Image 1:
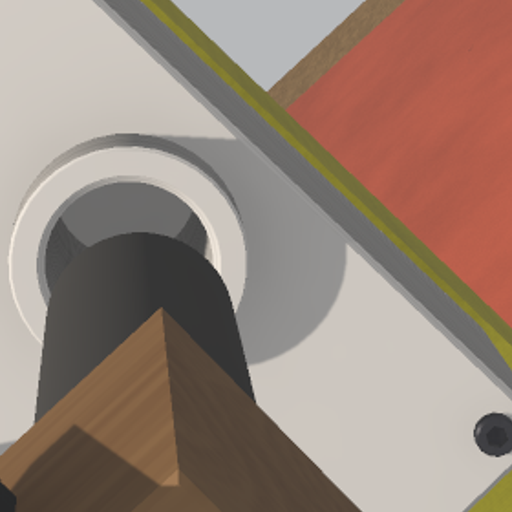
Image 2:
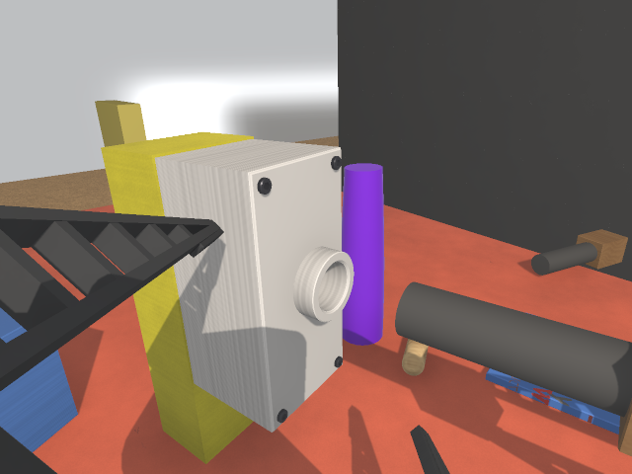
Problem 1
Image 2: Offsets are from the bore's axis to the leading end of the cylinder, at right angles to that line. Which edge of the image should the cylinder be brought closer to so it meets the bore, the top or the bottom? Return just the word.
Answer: bottom
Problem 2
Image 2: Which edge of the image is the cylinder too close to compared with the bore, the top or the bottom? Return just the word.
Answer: top
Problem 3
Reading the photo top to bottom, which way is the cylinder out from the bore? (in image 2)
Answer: Toward the top
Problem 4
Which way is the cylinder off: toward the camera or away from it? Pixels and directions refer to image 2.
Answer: Away from the camera, 1.1 mm.
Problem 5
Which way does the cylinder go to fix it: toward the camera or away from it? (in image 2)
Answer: Toward the camera, 1.1 mm.
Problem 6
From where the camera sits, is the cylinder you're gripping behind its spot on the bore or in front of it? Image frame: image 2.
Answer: Behind
